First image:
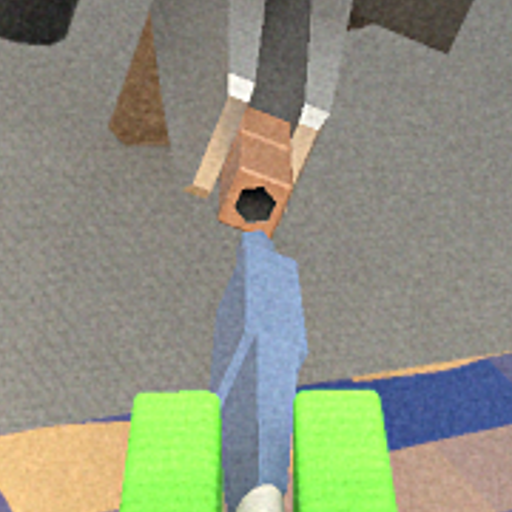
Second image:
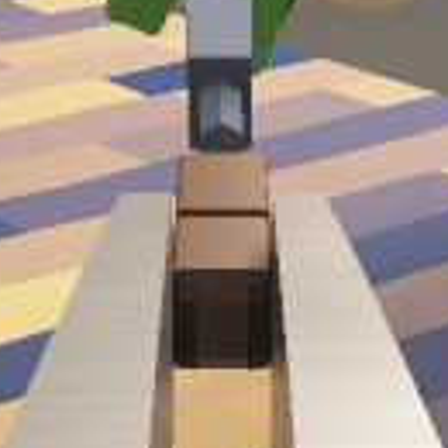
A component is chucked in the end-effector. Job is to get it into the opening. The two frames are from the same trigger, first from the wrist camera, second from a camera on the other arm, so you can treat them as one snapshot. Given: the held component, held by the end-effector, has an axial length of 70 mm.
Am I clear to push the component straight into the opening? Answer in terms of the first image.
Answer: Yes. It's lined up and straight, so guide it straight in.

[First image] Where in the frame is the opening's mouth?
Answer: [255, 205]

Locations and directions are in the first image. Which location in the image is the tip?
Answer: [255, 245]

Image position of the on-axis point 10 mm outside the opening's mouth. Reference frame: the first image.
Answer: [254, 239]

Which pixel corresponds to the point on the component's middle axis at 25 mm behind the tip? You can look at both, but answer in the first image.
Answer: [256, 352]

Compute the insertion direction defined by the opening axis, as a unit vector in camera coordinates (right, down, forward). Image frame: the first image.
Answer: [-0.01, -0.55, 0.84]

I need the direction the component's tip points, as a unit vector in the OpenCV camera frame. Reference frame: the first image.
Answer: [-0.02, -0.55, 0.84]

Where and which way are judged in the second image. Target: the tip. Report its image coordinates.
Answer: [221, 145]

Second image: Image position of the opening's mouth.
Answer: [222, 197]

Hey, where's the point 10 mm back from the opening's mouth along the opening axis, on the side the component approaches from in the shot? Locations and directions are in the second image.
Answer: [222, 151]

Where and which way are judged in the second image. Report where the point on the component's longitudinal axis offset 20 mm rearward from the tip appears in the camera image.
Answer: [219, 68]

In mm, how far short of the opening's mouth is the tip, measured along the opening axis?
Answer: 11.5 mm

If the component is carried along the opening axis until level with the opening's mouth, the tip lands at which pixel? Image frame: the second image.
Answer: [221, 197]

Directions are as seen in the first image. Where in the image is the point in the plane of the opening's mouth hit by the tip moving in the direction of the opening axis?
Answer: [255, 205]
